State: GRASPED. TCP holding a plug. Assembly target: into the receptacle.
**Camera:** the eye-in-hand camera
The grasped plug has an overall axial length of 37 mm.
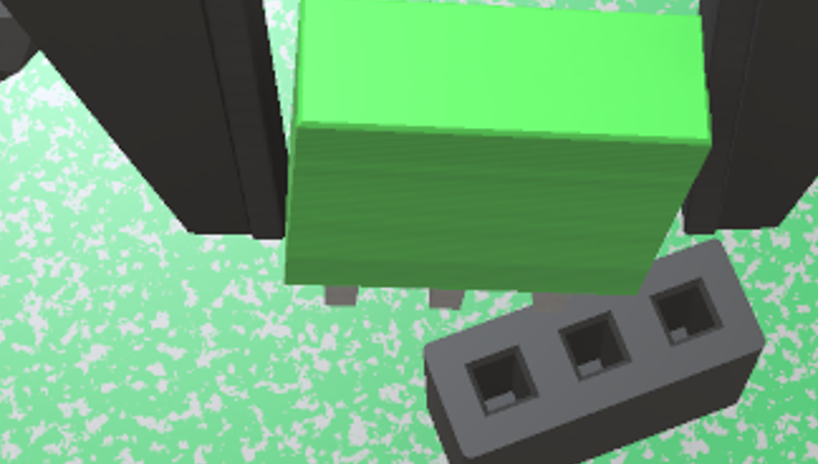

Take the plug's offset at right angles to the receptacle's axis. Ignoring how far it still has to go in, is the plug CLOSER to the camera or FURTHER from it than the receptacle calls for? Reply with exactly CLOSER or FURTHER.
FURTHER

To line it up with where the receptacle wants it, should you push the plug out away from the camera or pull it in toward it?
Pull in

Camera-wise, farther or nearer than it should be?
Farther

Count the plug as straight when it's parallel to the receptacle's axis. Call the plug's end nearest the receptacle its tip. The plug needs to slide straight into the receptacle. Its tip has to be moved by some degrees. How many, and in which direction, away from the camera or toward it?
4 degrees, away from the camera.

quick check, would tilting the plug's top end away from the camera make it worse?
yes

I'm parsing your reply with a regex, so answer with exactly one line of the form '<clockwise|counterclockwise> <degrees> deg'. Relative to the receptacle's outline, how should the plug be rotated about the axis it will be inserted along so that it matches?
counterclockwise 21 deg

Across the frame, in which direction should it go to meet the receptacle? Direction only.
right

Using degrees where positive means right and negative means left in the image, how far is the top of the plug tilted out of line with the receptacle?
6°

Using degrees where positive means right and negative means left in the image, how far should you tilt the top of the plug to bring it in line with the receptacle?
-6°

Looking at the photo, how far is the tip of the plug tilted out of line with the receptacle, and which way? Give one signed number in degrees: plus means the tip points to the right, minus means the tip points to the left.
-6°
